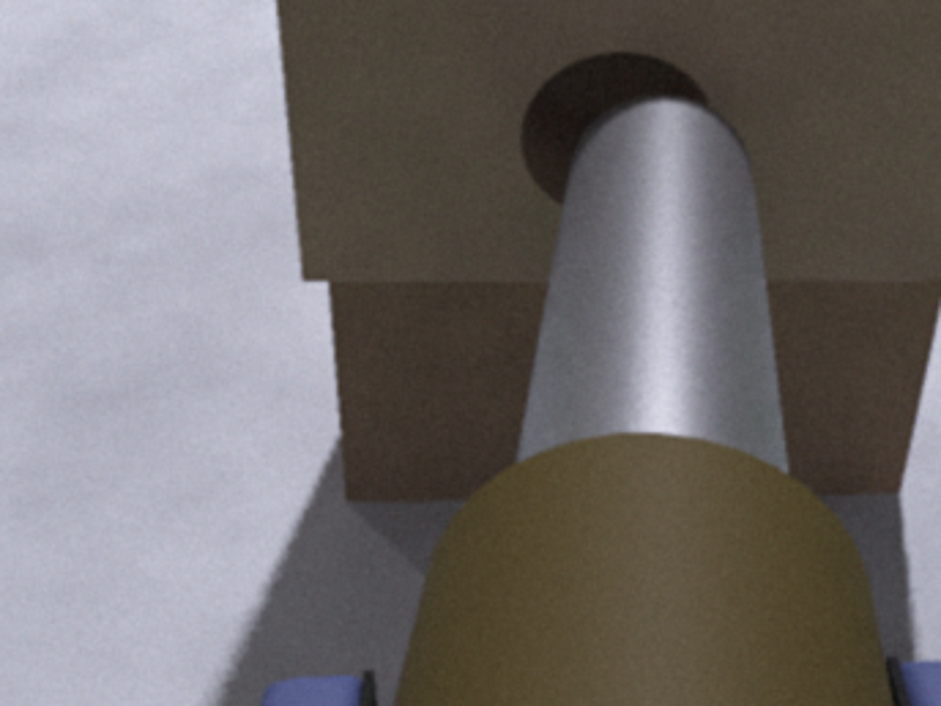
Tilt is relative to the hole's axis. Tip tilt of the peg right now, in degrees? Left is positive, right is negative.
-4.8°
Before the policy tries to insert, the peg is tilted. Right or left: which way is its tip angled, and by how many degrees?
Right, 4.8 degrees
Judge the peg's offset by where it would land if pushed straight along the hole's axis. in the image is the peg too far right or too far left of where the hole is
too far right
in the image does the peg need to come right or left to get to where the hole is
left
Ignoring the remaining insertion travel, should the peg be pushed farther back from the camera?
No.
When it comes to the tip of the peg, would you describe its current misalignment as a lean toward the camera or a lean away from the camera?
Away
